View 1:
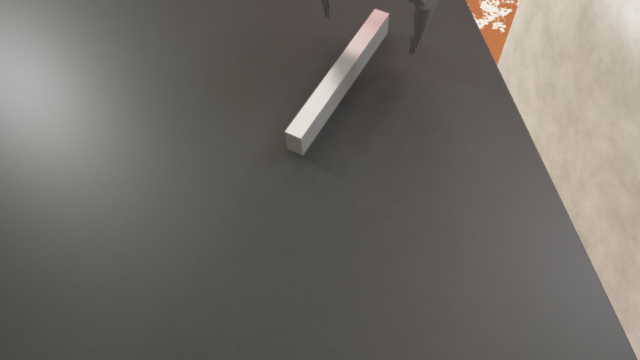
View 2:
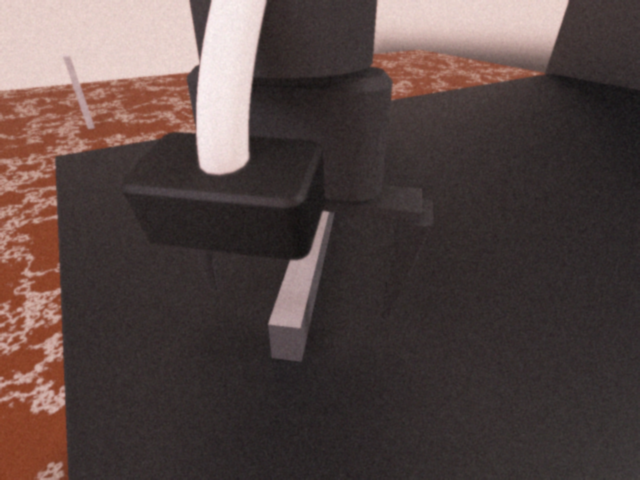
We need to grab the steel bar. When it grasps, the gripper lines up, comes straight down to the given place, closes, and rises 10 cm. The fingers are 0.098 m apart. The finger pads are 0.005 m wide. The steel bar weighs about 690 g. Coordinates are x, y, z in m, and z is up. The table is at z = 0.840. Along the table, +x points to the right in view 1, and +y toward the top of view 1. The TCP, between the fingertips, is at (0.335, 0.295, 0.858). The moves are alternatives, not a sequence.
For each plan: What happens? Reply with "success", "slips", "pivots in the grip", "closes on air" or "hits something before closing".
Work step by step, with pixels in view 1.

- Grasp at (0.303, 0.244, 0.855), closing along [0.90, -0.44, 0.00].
Open fingertips: (297, 58) and (384, 87)
Their height above the table: 0.015 m
Way in: clear.
The fingers overlap it by 0.013 m from their tips.
Width at the pads: 0.016 m
Once gripped, the pads press on it head-on.
Weight: about 690 g
Center of mass: (341, 77), 0.005 m horizontally from the middle of where it's gripped
The pads can hold that.
Answer: success

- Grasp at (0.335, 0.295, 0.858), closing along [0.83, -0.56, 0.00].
Open fingertips: (330, 17) and (409, 51)
Their height above the table: 0.018 m
Way in: clear.
The fingers overlap it by 0.009 m from their tips.
Width at the pads: 0.017 m
Once gripped, the pads press on it about 5° from head-on.
Weight: about 690 g
Center of mass: (341, 77), 0.065 m horizontally from the middle of where it's gripped
That's more twist than the pads can resist.
Answer: pivots in the grip

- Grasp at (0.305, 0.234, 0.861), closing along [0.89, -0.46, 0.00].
Open fingertips: (299, 60) and (386, 91)
Their height above the table: 0.021 m
Way in: clear.
The fingers overlap it by 0.007 m from their tips.
Width at the pads: 0.017 m
Once gripped, the pads press on it head-on.
Weight: about 690 g
Center of mass: (341, 77), 0.003 m horizontally from the middle of where it's gripped
The pads can hold that.
Answer: success

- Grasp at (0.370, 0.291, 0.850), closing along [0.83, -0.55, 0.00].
Open fingertips: (362, 25) and (442, 58)
Their height above the table: 0.010 m
Way in: clear.
The fingers overlap it by 0.017 m from their tips.
Width at the pads: 0.017 m
Once gripped, the pads press on it about 5° from head-on.
Weight: about 690 g
Center of mass: (341, 77), 0.081 m horizontally from the middle of where it's gripped
That's more twist than the pads can resist.
Answer: pivots in the grip

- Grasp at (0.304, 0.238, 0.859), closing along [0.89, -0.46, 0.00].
Open fingertips: (297, 58) and (384, 89)
Their height above the table: 0.019 m
Way in: clear.
The fingers overlap it by 0.008 m from their tips.
Width at the pads: 0.016 m
Once gripped, the pads press on it head-on.
Weight: about 690 g
Center of mass: (341, 77), 0.000 m horizontally from the middle of where it's gripped
The pads can hold that.
Answer: success
